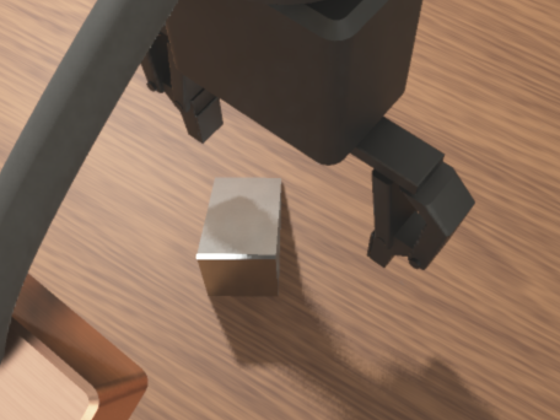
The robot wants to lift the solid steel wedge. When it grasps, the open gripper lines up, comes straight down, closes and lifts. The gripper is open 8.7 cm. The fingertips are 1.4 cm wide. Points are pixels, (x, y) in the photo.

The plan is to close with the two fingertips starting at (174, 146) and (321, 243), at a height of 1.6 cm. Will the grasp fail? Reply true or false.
true
